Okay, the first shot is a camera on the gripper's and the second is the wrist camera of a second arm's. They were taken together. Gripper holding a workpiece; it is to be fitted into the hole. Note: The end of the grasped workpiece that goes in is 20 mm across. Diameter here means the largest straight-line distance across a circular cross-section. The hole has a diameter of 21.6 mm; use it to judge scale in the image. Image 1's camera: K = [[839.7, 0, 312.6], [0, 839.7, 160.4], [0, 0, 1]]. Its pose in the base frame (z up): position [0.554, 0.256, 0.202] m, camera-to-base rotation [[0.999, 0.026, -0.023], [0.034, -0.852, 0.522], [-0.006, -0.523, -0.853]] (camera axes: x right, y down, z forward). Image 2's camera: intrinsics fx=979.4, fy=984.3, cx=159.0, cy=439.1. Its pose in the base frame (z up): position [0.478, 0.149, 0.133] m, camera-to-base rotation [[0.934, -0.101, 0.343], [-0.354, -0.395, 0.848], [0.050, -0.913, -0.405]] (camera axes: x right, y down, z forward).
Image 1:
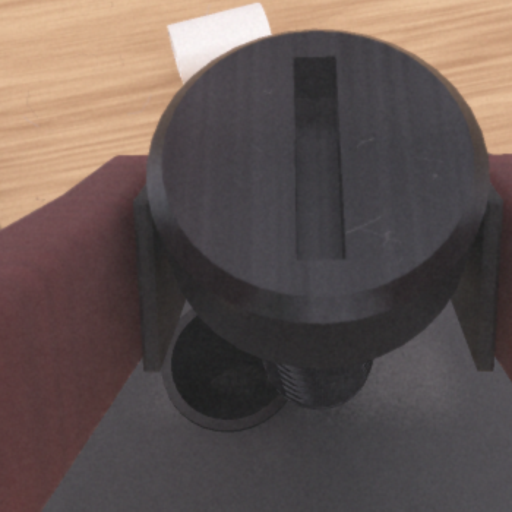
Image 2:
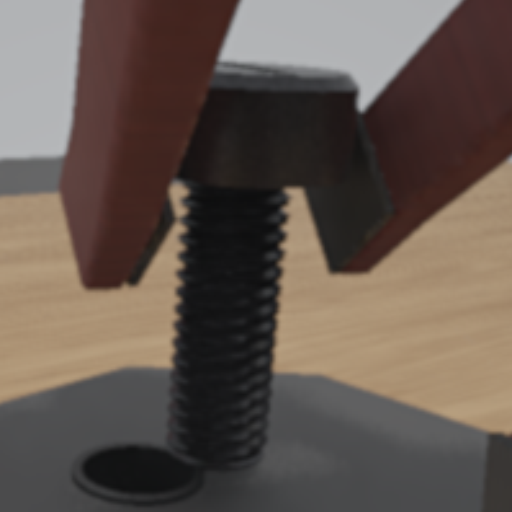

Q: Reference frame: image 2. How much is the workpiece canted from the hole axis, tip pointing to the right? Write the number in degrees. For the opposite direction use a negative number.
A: 0

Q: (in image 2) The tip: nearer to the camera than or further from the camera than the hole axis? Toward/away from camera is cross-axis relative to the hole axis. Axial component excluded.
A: Further

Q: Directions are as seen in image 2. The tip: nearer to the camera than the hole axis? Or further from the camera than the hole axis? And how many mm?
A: 7 mm further
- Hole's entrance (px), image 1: (230, 359)
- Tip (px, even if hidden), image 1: (318, 356)
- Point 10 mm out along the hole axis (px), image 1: (225, 340)
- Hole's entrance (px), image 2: (138, 469)
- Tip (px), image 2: (215, 450)
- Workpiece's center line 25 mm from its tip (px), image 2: (225, 326)
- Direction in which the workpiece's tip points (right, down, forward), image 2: [-0.05, 0.91, 0.40]
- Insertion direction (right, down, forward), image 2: [-0.05, 0.91, 0.40]
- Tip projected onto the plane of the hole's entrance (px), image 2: (214, 458)
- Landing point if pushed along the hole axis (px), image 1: (318, 359)
